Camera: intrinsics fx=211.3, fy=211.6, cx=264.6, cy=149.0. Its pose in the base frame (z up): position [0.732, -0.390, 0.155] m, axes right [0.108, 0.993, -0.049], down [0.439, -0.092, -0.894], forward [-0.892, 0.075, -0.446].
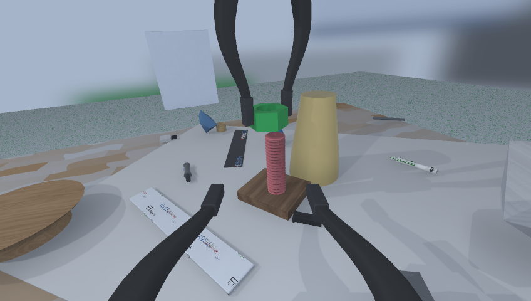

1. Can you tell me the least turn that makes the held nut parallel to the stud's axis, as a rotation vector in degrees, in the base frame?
[0, 0, 0]

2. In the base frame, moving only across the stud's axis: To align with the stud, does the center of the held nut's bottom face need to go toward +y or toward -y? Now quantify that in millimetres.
+y, 5.9 mm

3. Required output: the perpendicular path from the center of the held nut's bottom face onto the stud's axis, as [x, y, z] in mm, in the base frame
[0.3, 5.9, 0.0]

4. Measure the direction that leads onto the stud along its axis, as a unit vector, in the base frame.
[0.00, 0.00, -1.00]

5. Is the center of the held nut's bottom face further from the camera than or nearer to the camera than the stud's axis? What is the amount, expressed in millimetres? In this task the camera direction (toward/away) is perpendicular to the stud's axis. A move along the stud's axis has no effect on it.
Hard to tell from this view: somewhere between 4.0 mm nearer and 7.0 mm further. I'd look again from closer, or from another side.

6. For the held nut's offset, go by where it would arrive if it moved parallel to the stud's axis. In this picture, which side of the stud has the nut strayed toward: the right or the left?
It has strayed toward the left.

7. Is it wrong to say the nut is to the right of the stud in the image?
Yes

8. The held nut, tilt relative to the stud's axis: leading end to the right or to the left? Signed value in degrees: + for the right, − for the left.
0.0

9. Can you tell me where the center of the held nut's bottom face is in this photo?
(268, 125)

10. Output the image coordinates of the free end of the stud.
(274, 135)

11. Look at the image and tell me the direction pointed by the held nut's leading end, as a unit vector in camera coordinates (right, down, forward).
[0.05, 0.89, 0.45]

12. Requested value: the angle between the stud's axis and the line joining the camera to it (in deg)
67.3°

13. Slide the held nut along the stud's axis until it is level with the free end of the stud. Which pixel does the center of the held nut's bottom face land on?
(268, 135)

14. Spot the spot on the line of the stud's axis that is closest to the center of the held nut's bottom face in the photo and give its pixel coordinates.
(274, 125)
